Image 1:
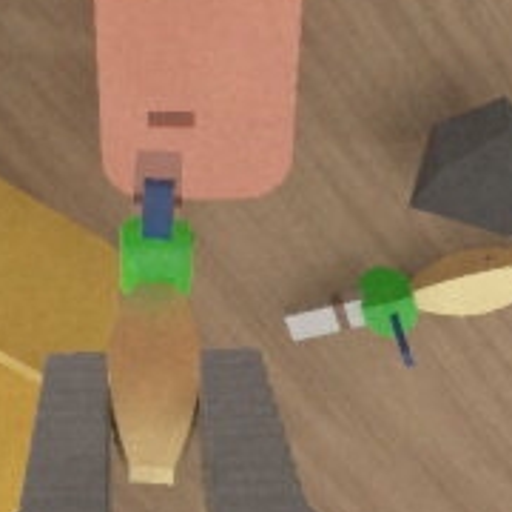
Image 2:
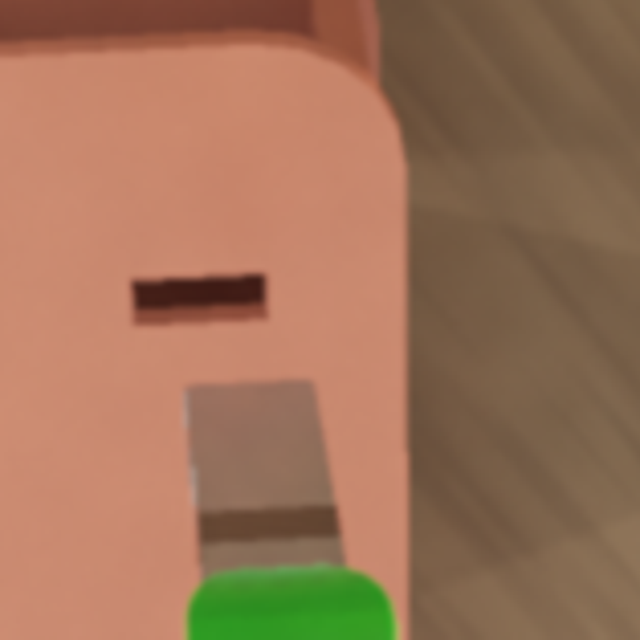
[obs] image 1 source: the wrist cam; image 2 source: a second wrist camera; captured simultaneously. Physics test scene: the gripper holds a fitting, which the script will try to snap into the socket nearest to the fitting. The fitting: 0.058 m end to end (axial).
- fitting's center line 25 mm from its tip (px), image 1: [156, 264]
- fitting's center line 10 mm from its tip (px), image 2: [264, 512]
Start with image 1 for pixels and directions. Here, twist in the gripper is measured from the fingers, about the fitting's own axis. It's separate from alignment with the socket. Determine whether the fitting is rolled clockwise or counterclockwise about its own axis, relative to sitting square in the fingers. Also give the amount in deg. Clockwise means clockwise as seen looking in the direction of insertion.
2 degrees clockwise
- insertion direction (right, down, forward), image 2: [-0.03, -0.40, 0.92]
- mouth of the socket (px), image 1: [171, 119]
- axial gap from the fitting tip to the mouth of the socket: 10.3 mm
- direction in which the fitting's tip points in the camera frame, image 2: [-0.07, -0.40, 0.91]
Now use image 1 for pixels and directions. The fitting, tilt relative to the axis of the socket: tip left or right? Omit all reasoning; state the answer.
right
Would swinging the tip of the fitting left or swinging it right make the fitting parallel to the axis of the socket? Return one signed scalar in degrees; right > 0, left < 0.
-2
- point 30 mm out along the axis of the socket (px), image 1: [178, 238]
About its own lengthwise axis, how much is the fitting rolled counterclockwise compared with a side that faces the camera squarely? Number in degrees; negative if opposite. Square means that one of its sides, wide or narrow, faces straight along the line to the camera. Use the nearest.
0
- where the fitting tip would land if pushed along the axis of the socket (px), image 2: [240, 295]
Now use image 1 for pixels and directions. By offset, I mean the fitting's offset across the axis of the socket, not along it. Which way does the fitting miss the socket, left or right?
left
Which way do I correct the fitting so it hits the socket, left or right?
right
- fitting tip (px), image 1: [158, 156]
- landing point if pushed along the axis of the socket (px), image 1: [157, 120]
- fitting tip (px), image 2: [248, 399]
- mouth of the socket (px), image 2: [199, 300]
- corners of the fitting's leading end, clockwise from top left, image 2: [187, 384], [310, 378], [309, 414], [187, 420]
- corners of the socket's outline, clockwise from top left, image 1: [147, 111], [194, 111], [194, 127], [147, 128]
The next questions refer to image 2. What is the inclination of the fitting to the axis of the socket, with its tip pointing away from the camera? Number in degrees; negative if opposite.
0
